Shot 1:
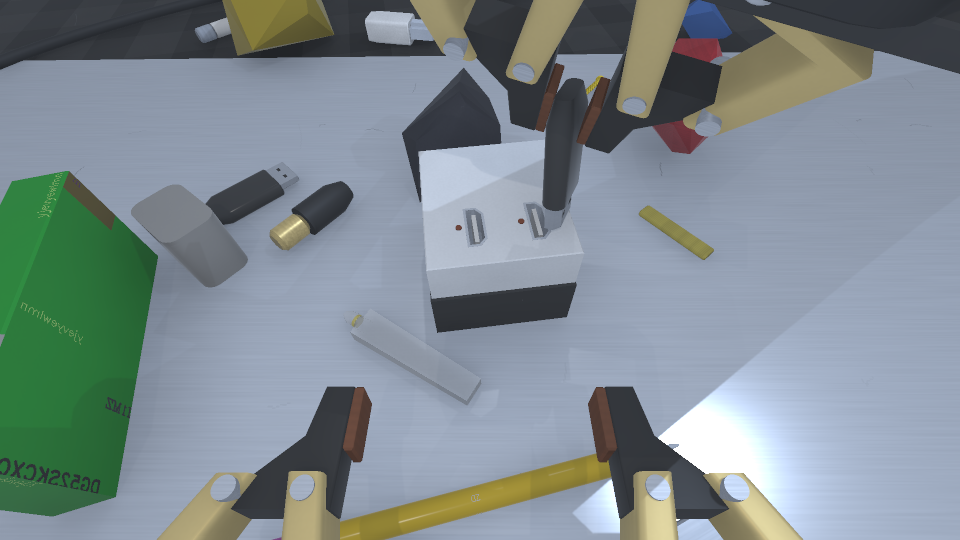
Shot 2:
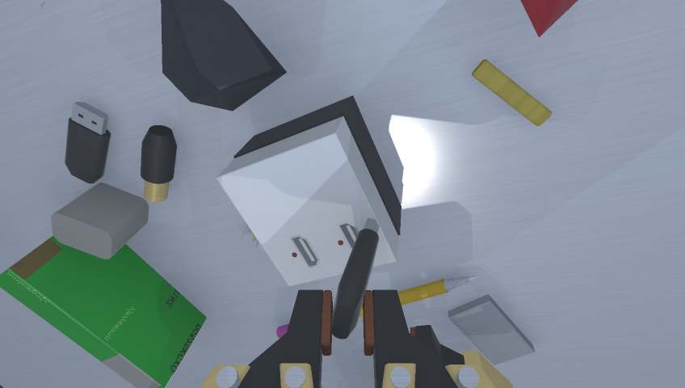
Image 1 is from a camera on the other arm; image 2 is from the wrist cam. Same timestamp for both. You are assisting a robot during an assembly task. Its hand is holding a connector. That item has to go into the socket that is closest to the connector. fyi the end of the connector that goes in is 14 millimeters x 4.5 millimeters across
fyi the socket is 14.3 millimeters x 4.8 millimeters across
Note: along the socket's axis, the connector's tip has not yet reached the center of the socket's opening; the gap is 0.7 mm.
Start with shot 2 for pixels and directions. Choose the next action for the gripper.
Tilt the connector's back end 5 degrees right and 3 degrees away from the camera, pivoting on its tip. Twist it 32 degrees counterclockwise, as seen from its back end. Shift the connector 6 mm left and 4 mm away from the camera. Then guide it straight in.
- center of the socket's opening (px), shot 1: (537, 219)
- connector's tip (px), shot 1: (558, 215)
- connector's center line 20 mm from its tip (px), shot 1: (563, 161)
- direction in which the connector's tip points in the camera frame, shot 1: [0.08, 0.65, 0.75]
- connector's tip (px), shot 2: (370, 235)
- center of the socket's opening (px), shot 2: (353, 239)
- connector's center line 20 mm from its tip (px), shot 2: (358, 271)
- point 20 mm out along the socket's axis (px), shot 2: (344, 279)
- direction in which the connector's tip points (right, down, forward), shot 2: [0.23, -0.44, 0.87]
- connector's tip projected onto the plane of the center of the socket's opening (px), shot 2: (370, 234)
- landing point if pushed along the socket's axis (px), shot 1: (558, 217)
